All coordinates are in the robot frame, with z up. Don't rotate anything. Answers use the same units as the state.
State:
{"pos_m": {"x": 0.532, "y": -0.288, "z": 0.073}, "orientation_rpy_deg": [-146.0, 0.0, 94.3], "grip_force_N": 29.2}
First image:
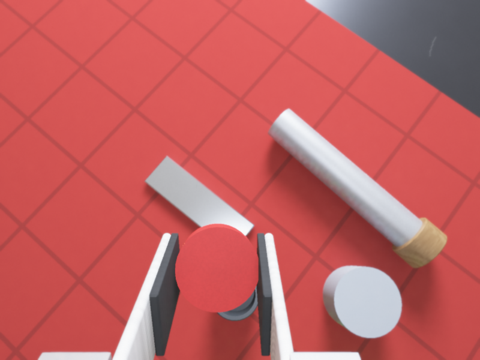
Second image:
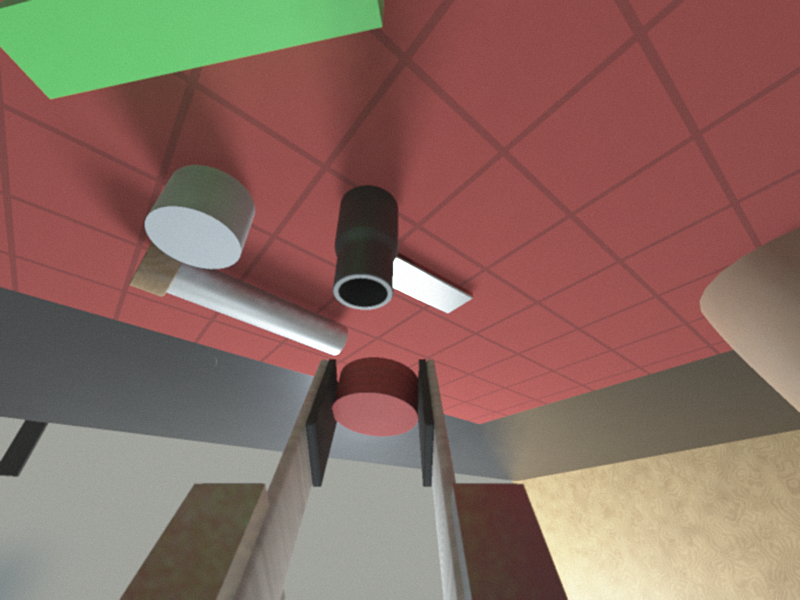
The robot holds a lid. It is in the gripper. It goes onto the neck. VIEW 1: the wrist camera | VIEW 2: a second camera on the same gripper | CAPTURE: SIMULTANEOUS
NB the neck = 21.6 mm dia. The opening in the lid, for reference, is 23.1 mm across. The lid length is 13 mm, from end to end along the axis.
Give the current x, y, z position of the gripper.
{"x": 0.532, "y": -0.288, "z": 0.073}
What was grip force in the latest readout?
29.2 N
